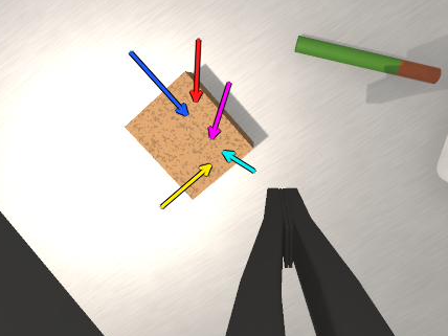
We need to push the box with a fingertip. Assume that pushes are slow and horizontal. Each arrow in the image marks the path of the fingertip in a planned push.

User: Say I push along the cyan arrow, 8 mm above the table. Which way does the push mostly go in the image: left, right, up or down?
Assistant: left

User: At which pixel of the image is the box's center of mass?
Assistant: (192, 135)

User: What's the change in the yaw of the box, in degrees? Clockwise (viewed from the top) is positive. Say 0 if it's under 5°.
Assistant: 0
